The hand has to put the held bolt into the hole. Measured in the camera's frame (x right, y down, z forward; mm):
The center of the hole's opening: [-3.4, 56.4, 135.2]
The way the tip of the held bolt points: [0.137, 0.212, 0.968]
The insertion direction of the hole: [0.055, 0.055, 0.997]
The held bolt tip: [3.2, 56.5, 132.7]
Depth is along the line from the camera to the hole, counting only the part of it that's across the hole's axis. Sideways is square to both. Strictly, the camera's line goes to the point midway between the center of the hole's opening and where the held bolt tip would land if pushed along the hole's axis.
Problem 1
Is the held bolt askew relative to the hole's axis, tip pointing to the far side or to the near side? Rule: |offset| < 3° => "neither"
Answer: Far side
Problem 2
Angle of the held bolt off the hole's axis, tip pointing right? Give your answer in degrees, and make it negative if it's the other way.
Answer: 6
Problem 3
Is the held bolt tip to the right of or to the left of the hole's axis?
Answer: Right
